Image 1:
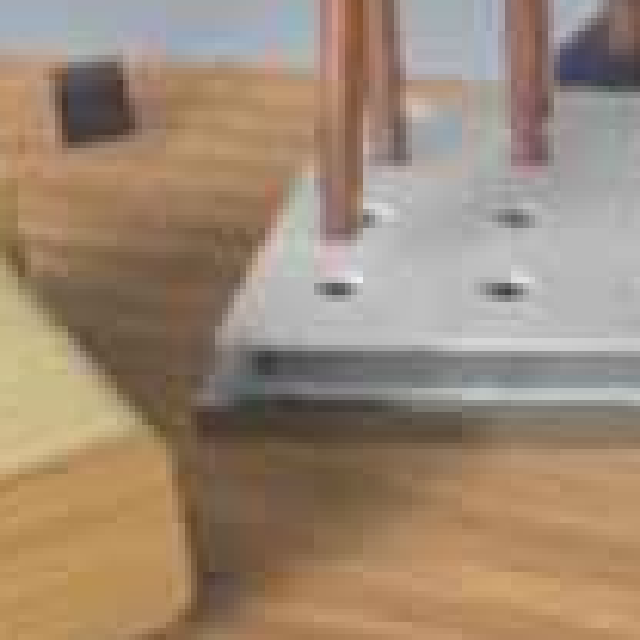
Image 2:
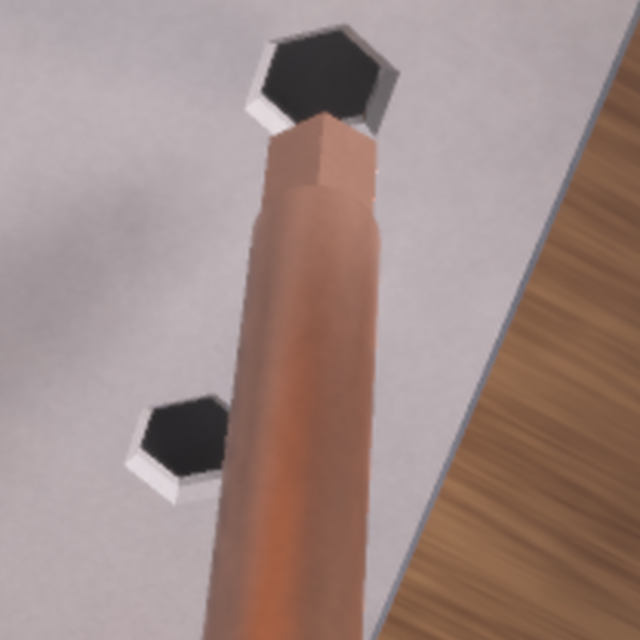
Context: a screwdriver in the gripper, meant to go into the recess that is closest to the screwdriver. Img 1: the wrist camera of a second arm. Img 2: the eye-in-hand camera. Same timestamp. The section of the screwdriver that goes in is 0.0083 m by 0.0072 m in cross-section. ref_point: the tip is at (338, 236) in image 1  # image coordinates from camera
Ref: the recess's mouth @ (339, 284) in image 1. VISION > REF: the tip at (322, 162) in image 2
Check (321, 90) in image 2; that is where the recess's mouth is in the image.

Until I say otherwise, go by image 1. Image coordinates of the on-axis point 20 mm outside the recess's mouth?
(330, 186)

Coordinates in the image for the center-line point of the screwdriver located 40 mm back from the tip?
(343, 31)

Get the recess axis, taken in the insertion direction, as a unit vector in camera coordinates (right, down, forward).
[0.07, 0.87, 0.49]

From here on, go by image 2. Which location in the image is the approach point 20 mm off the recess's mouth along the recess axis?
(340, 250)

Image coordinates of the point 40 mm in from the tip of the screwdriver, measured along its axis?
(291, 528)

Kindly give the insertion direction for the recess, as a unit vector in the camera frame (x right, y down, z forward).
[0.03, -0.55, 0.83]

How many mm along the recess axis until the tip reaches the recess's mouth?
10 mm

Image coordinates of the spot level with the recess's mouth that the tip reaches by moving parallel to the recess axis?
(313, 85)

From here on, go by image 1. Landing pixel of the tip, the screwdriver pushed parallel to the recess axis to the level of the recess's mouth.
(342, 284)

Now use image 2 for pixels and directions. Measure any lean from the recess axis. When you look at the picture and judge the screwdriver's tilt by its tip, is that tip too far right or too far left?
The tip is too far right.

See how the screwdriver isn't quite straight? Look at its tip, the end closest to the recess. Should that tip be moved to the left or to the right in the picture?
Left

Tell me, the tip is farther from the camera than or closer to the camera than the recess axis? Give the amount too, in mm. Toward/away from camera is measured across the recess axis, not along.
closer, 1 mm

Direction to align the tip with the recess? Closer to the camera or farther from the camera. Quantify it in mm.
farther, 1 mm

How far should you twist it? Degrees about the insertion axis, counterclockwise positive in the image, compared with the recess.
-15

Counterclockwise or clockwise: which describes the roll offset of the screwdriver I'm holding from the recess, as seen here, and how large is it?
Counterclockwise, 15°.

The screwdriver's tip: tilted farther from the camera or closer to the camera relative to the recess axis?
farther

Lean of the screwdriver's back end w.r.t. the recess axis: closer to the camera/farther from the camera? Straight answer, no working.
closer
